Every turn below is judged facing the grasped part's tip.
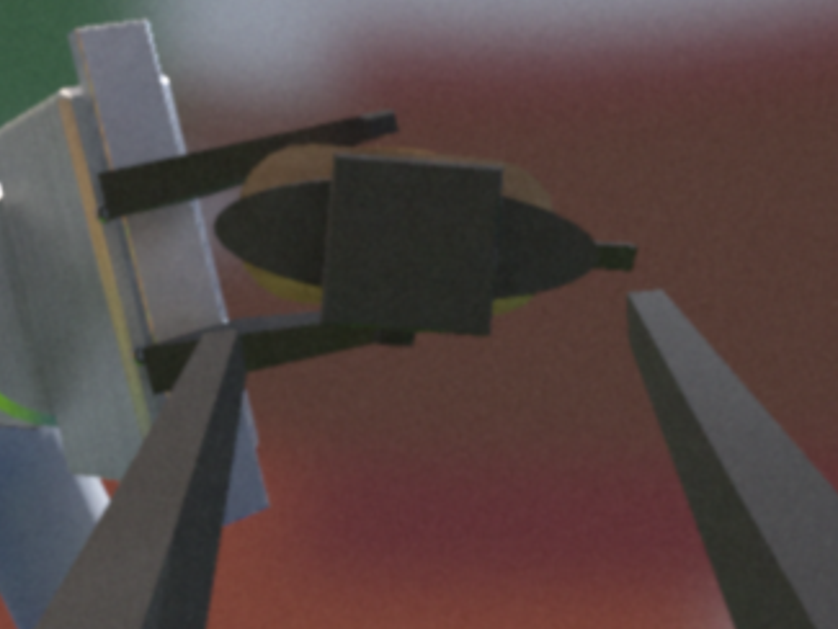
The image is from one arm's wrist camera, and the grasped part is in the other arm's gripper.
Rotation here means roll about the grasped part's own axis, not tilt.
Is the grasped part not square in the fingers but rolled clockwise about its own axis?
yes
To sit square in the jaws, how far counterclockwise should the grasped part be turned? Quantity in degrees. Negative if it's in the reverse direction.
19
